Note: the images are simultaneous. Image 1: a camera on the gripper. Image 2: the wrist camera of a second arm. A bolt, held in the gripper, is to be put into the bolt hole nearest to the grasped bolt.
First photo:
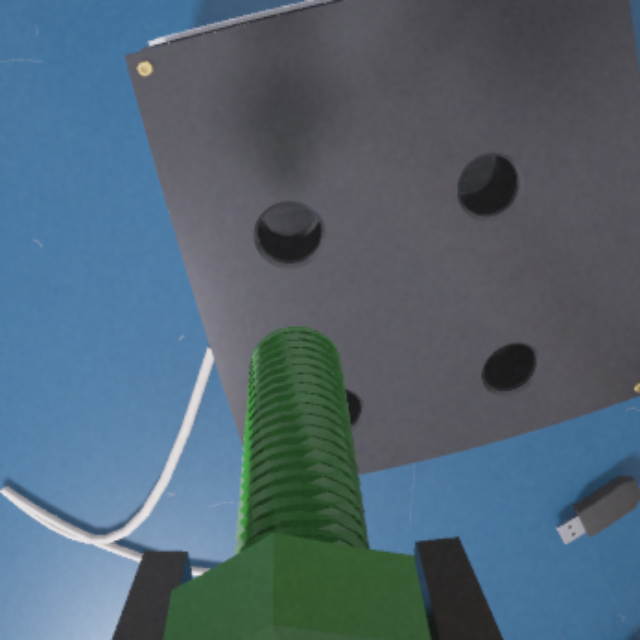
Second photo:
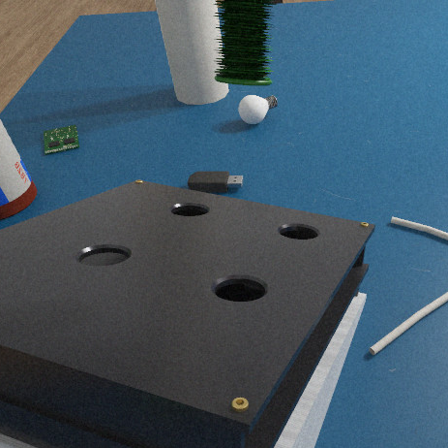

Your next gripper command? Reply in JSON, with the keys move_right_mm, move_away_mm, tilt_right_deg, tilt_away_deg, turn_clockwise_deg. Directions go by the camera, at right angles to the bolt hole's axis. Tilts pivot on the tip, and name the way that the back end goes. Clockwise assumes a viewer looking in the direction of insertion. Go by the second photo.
{"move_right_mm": -0.1, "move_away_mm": 0.1, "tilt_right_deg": 0, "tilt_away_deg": 0, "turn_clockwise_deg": 0}

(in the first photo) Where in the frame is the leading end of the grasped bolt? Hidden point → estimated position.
(295, 363)

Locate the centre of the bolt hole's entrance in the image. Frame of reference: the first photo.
(289, 235)

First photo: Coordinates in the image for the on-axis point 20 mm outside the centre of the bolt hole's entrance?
(291, 259)

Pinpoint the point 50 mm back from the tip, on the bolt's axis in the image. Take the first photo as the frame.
(301, 529)

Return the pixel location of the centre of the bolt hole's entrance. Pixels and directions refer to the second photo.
(240, 287)

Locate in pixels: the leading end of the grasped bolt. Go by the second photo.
(243, 82)

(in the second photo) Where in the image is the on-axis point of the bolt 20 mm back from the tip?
(244, 13)

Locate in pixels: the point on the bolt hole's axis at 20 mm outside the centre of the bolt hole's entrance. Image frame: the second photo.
(240, 243)

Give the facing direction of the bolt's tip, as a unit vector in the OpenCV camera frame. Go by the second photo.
[-0.08, 0.88, 0.47]

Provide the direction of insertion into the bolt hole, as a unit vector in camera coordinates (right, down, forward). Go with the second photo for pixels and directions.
[-0.08, 0.88, 0.47]

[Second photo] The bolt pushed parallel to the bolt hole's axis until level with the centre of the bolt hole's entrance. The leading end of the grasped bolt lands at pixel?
(240, 287)

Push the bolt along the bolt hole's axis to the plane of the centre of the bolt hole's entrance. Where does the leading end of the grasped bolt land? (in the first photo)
(289, 235)

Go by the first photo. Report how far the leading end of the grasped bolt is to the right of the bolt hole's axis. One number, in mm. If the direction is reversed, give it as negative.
-0.2
